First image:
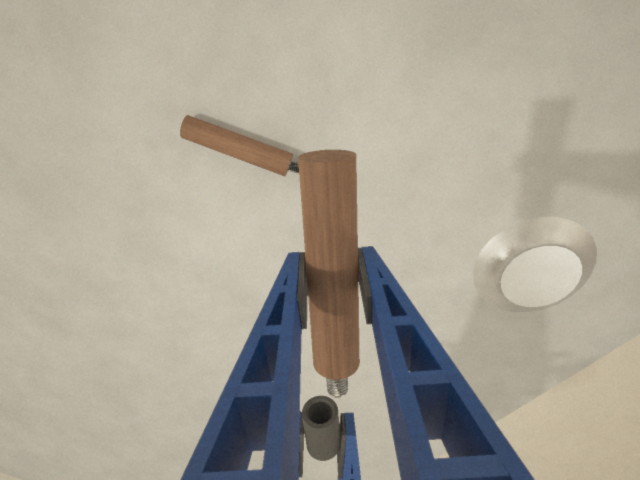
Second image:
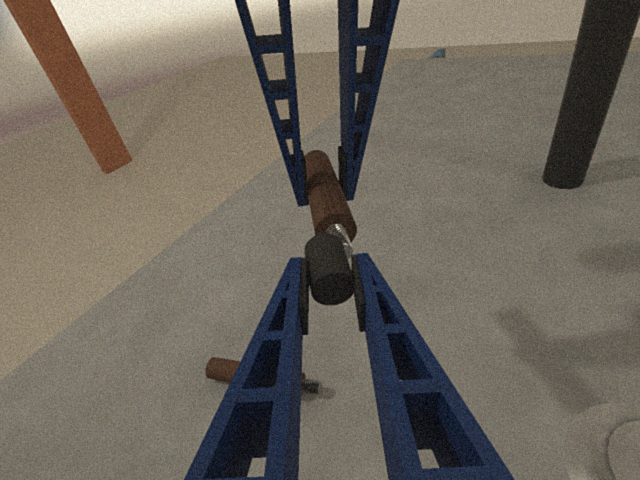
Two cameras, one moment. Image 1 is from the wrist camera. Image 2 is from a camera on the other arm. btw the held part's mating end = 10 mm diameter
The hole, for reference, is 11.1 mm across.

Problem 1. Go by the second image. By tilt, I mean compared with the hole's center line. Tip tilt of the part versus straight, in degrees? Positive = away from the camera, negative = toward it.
-3°
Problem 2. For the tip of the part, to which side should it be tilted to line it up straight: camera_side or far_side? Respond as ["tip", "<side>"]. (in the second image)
["tip", "far_side"]
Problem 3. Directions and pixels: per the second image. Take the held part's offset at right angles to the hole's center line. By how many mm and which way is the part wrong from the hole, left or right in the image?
7 mm right
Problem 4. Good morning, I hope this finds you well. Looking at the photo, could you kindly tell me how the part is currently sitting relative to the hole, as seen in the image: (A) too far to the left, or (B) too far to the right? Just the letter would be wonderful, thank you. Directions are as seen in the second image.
B
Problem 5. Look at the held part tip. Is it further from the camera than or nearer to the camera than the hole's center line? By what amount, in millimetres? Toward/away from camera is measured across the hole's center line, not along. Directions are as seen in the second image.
further, 8 mm
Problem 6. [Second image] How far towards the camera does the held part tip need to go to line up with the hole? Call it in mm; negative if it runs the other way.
8
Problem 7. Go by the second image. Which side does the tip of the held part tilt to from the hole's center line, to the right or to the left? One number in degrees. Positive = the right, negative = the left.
0
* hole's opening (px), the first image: (320, 411)
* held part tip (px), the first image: (337, 389)
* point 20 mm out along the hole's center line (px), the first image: (316, 380)
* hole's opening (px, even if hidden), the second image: (323, 249)
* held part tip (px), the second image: (342, 252)
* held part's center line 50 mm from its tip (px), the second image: (326, 200)
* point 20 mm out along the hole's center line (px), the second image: (317, 223)
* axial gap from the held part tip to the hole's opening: 5 mm
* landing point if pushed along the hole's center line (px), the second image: (344, 259)
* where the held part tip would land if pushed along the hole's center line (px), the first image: (338, 396)
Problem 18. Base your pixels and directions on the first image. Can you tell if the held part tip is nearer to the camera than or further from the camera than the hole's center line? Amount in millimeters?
further, 7 mm
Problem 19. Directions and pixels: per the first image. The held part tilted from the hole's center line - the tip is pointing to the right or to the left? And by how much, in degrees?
left, 1 degree
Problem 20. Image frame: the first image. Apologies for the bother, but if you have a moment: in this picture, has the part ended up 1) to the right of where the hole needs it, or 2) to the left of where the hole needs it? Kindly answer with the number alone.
1
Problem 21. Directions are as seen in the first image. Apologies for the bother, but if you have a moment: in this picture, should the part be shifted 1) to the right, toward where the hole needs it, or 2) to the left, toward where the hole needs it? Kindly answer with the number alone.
2
